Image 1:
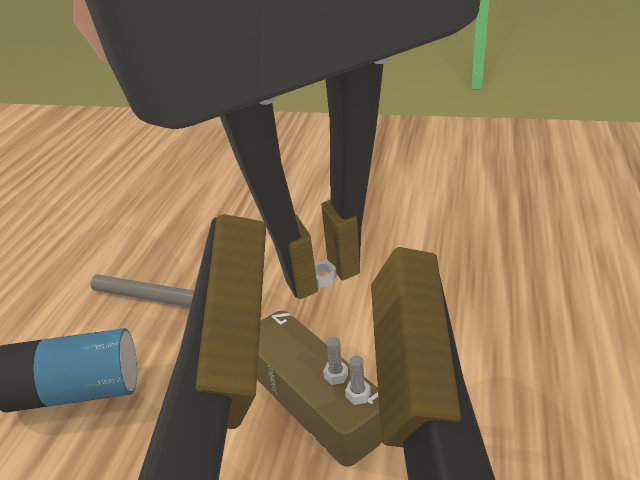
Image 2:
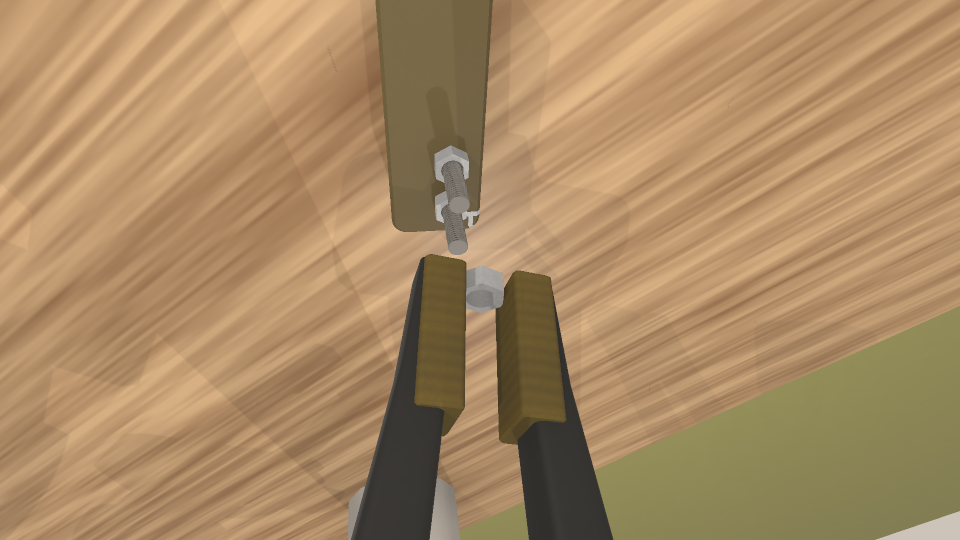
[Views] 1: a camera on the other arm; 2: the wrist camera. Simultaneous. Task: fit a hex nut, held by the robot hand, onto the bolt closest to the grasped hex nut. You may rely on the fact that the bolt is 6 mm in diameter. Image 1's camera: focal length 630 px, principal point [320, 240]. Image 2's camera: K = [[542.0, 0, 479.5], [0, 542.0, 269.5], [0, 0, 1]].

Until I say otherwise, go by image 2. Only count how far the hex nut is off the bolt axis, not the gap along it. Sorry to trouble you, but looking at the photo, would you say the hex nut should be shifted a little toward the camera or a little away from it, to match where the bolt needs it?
away

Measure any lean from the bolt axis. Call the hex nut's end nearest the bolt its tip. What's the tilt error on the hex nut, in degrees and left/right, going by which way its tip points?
9° right

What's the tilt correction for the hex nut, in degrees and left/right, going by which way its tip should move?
9° left

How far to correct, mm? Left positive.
1 mm

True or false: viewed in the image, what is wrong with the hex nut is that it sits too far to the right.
True

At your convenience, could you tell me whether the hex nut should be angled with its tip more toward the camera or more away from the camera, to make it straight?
Away
